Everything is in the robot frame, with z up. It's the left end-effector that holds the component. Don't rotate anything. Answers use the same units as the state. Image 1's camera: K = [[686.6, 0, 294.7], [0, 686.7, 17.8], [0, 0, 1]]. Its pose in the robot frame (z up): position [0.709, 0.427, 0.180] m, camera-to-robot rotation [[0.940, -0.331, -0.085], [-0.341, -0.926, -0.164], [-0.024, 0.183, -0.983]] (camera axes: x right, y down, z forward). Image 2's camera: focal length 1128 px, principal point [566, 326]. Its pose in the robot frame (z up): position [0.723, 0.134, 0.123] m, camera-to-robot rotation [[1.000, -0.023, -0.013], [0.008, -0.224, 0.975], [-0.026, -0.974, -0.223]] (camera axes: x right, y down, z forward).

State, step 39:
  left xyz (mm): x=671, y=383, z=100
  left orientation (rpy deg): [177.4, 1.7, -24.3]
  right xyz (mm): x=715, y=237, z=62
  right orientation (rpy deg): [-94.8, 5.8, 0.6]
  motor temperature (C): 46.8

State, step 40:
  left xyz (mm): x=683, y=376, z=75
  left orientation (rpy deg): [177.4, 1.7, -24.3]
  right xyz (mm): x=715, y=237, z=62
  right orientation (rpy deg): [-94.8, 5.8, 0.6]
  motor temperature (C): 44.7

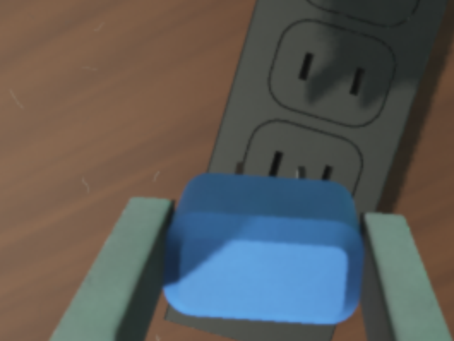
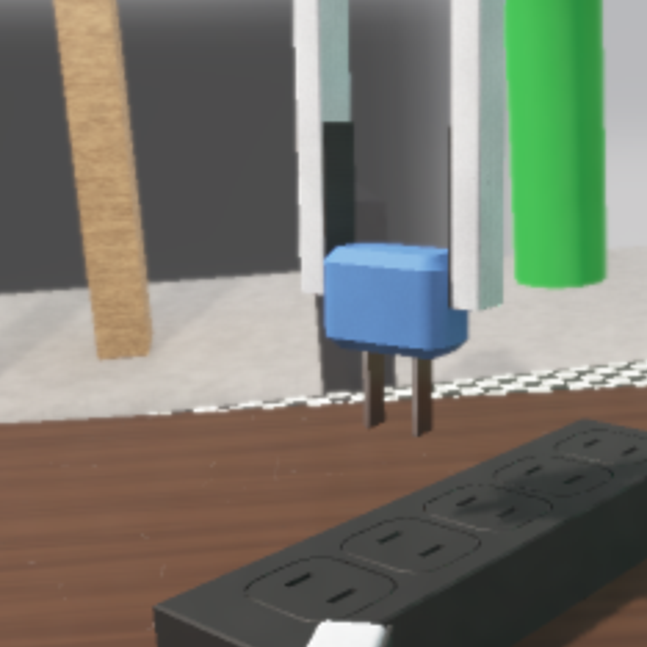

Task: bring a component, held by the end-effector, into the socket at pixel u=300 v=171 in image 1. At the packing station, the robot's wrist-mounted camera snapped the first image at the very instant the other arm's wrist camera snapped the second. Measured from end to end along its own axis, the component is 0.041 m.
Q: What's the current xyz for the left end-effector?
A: x=683, y=376, z=75
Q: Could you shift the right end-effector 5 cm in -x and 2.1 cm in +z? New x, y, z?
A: x=665, y=237, z=83
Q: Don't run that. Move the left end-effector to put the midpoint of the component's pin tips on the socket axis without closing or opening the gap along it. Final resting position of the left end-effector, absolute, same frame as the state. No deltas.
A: x=686, y=366, z=75
